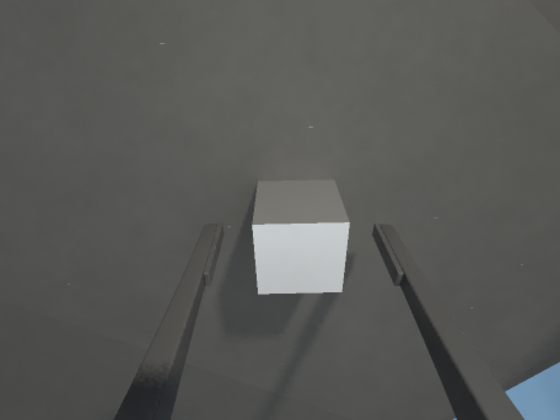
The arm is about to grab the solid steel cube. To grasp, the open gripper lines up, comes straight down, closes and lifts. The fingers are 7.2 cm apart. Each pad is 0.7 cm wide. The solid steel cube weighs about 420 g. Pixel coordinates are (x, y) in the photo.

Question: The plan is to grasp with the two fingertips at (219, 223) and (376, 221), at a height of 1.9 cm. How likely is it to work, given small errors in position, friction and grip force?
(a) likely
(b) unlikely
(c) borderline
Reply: a
